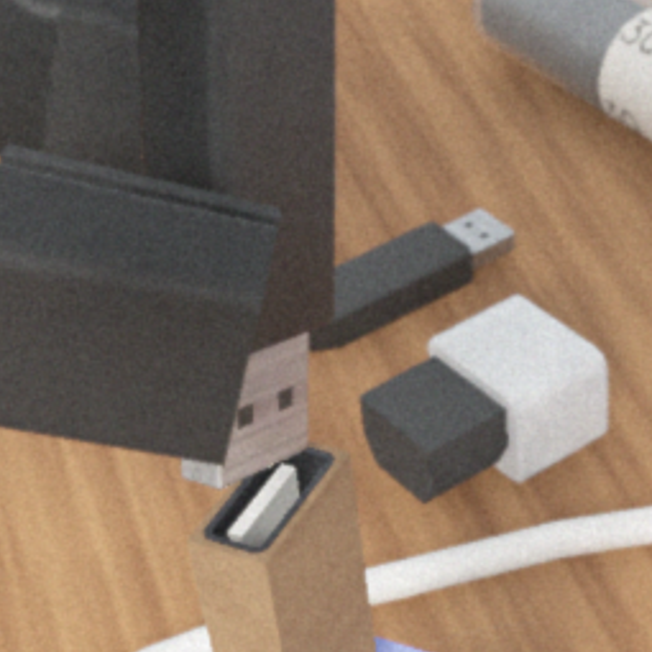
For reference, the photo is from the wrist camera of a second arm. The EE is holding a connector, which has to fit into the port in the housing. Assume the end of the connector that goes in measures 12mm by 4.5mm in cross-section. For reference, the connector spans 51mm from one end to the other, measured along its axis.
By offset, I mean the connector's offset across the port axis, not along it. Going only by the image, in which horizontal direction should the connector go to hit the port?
Rightward
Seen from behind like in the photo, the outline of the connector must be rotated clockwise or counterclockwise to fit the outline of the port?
counterclockwise
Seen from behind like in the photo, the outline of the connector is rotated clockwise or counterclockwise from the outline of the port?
clockwise
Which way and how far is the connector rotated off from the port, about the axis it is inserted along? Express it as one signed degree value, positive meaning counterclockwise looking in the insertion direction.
-8°
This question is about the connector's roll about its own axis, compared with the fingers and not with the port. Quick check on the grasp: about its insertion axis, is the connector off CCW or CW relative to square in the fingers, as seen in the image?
CW
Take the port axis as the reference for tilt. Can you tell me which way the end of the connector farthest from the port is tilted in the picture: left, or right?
Right
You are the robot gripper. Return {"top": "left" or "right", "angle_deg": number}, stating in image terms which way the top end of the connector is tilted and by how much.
{"top": "right", "angle_deg": 9}
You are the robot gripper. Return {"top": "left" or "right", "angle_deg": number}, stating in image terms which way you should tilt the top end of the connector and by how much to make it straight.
{"top": "left", "angle_deg": 9}
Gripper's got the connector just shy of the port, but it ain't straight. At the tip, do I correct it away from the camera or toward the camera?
Away
